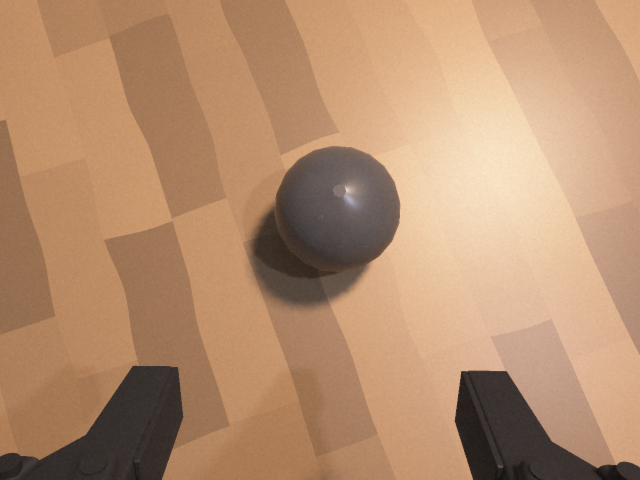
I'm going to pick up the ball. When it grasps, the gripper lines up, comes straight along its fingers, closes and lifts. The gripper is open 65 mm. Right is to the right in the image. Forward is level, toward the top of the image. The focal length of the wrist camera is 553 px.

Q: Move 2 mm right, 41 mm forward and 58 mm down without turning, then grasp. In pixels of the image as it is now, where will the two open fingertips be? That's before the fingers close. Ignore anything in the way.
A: [232, 263] and [416, 265]

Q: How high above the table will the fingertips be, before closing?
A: 31 mm

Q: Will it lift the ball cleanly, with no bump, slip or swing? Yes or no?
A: No

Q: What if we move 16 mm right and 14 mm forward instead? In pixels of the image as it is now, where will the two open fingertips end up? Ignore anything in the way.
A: [250, 332] and [520, 336]

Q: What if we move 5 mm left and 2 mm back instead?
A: [160, 402] and [437, 406]

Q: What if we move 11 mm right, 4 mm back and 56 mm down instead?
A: [255, 395] and [450, 398]
